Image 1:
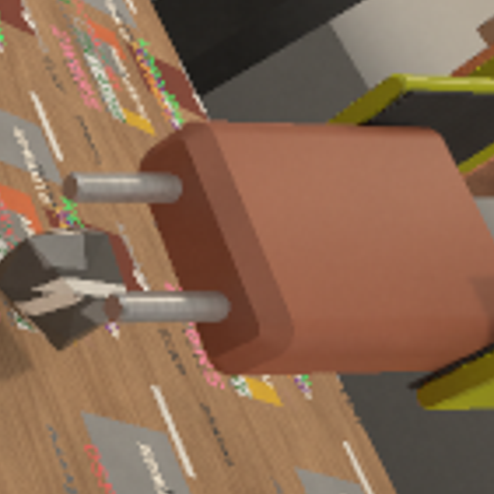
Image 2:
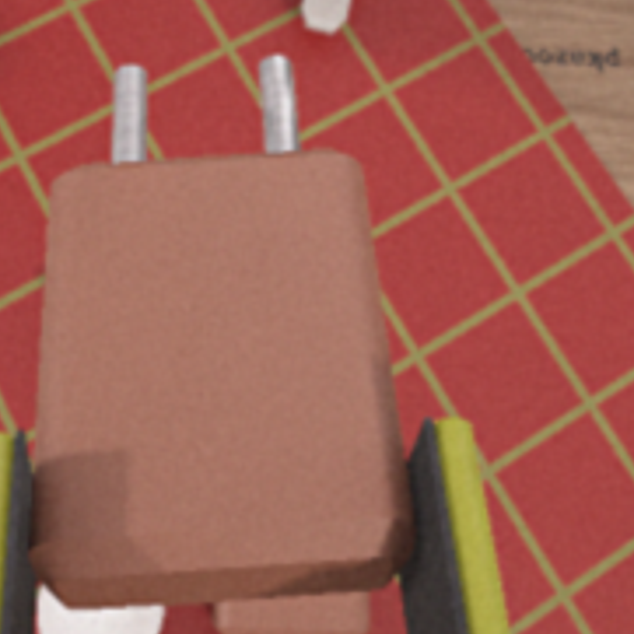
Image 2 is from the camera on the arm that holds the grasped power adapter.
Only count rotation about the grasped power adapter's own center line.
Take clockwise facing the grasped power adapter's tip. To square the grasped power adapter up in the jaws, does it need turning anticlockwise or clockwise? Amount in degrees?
anticlockwise, 5°
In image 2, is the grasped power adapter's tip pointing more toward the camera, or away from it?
away
